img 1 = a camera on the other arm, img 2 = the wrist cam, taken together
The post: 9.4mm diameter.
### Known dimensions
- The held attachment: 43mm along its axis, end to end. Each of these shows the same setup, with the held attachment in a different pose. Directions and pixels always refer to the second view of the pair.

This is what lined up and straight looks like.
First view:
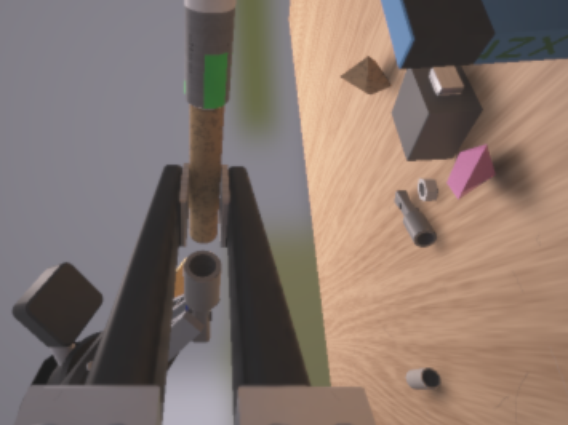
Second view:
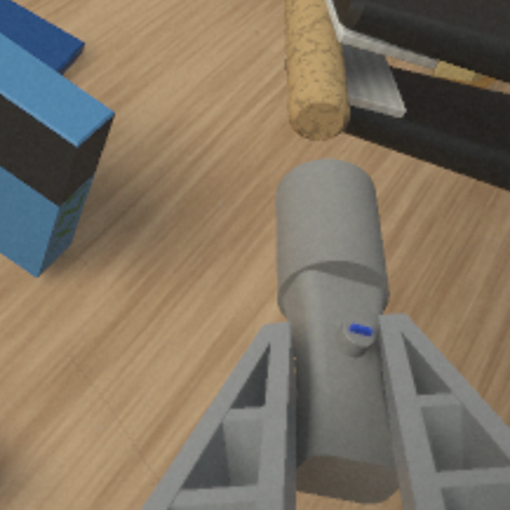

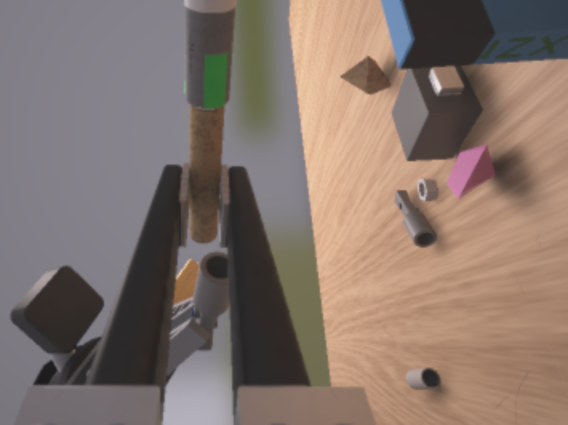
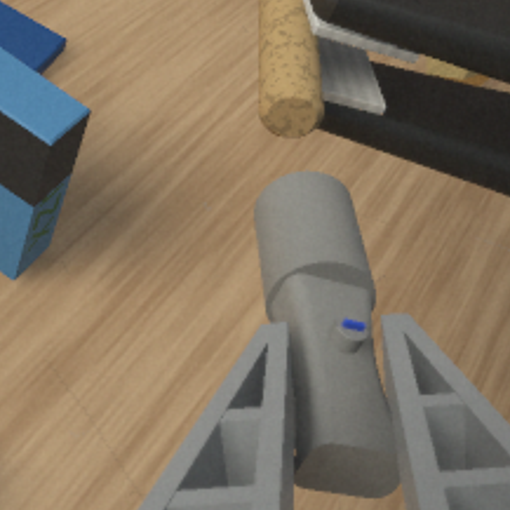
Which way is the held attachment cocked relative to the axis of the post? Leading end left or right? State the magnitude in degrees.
left, 5 degrees

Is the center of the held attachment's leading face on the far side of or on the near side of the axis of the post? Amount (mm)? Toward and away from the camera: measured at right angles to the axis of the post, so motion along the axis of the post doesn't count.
far side, 7.1 mm

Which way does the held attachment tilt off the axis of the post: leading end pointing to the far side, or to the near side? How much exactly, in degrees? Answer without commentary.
far side, 5 degrees

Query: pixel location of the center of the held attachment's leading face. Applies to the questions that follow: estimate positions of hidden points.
(303, 210)

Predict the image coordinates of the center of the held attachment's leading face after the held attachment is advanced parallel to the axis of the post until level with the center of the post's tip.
(300, 154)

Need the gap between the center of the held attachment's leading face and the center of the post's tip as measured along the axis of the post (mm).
12.0 mm
